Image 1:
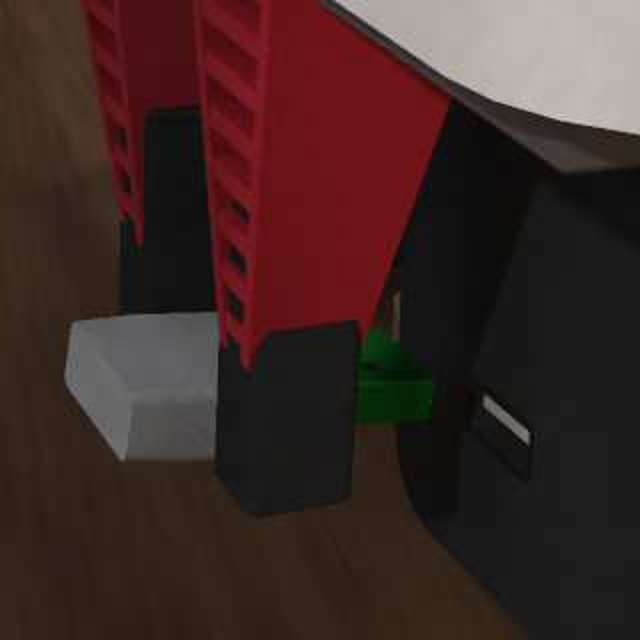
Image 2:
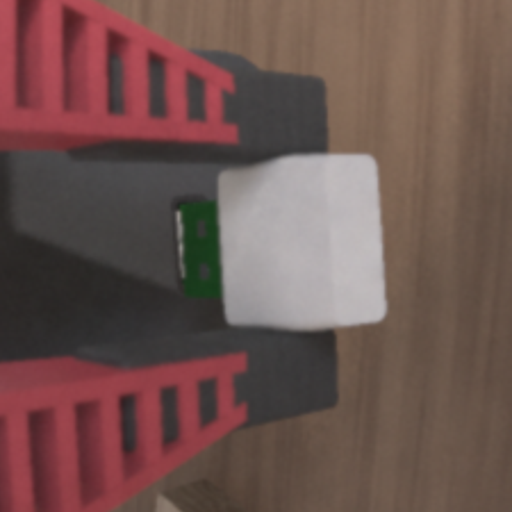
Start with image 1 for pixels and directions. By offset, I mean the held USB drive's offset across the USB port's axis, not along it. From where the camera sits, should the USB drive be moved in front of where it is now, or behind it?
behind
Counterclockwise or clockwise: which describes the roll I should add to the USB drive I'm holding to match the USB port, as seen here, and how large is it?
Counterclockwise, 3°.
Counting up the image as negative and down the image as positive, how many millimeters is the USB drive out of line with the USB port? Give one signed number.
-7.0 mm
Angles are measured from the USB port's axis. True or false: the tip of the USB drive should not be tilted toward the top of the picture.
False
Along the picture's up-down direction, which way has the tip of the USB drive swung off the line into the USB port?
Downward
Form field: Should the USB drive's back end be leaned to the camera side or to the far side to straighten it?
The back end should be leaned 5° to the far side.
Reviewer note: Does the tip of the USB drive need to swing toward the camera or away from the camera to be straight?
The tip needs to swing 5° toward the camera.
